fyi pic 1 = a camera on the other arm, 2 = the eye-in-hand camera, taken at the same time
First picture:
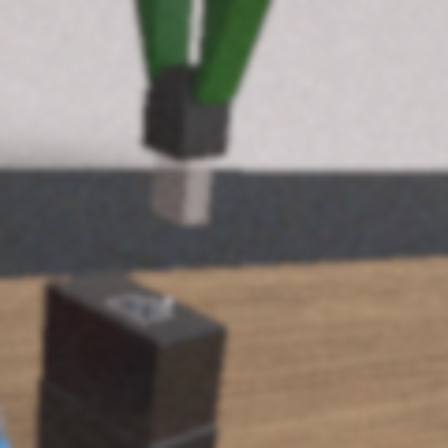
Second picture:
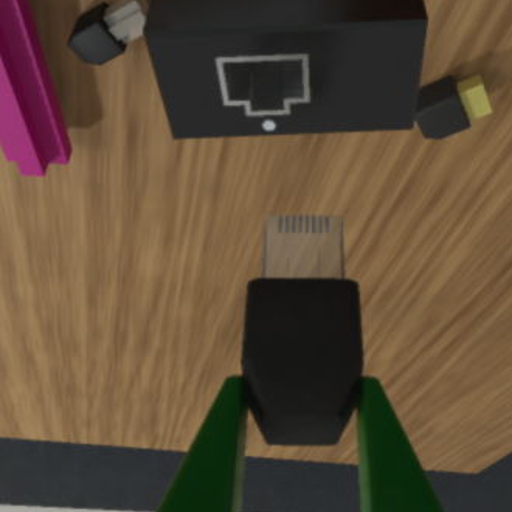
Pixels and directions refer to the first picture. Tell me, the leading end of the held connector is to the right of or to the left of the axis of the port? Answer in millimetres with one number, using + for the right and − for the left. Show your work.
Tip at (178, 216), port at (139, 308)
Gap along the axis ≈ 18.1 mm
Pushed straight in, it lands at (172, 290)
Its miss has a component of 31.0 px to the right
Scale that way ≈ 4.38 px/mm
Offset = 31.0 / 4.38 = 7.1 mm
So: 7.1
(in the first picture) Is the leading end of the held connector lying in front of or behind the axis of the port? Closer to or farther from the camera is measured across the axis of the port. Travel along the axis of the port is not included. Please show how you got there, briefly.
The first picture: tip at (178, 216), port at (139, 308)
The second picture: tip at (303, 228), port at (264, 80)
Let g be the gap along the axis, d the offset away from the first picture's camera, and s the offset to the right in the first picture
s ≈ 7.1 mm
In the first picture it looks 21.7 mm out along the axis: 0.93 g + 0.37 d - 0.01 s = 21.7
In the second picture it looks 6.9 mm across the axis (right is positive): 0.82 d - 0.57 s = 6.9
Solving: g = 18.1 mm, d = 13.4 mm
So: behind
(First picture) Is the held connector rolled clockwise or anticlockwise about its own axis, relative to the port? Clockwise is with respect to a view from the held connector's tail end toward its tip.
clockwise
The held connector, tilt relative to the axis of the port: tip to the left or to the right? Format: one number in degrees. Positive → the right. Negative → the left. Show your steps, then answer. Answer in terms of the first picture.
Tip at (178, 216)
30 mm back along its center line: (189, 83)
If it were straight, that would be at (191, 82)
The difference has a component of 2.3 px to the left
At about 4.66 px/mm, that's 2.3 / 4.66 = 0.5 mm
Its tail end leans asin(0.5 / 30) = 1° that way, so its tip points to the right
So: 1
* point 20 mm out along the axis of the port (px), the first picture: (146, 221)
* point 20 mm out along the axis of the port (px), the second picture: (261, 172)
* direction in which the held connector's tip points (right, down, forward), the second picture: [0.00, -0.78, 0.63]
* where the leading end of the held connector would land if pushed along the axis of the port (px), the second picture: (301, 149)
